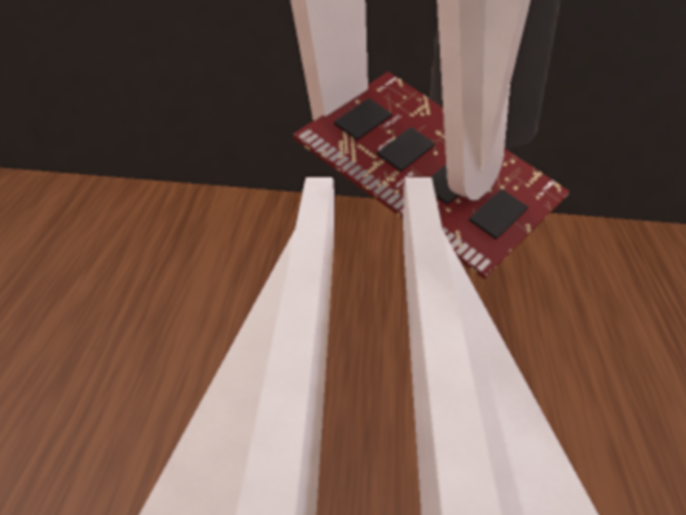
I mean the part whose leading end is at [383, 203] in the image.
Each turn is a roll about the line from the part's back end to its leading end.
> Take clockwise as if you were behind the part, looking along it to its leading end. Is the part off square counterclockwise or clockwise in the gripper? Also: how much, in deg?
17° counterclockwise
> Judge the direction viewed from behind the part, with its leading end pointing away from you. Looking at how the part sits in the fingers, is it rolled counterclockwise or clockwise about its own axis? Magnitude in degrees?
17° counterclockwise
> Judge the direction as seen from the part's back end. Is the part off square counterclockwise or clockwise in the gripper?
counterclockwise
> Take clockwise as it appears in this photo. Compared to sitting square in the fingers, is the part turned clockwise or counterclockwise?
clockwise
